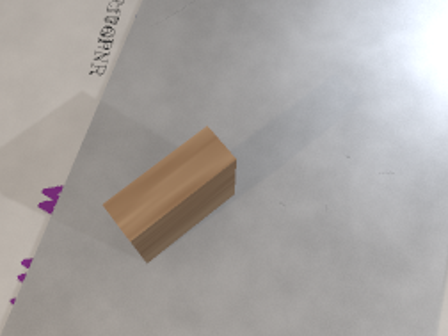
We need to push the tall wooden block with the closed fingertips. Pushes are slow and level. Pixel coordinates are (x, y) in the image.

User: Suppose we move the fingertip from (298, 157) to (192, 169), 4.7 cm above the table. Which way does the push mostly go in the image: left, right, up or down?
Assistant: left

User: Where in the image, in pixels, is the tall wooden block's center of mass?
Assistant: (175, 198)

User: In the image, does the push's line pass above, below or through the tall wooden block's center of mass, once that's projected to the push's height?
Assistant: Above it

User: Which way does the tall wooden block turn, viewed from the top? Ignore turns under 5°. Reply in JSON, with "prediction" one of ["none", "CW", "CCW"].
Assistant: {"prediction": "CCW"}
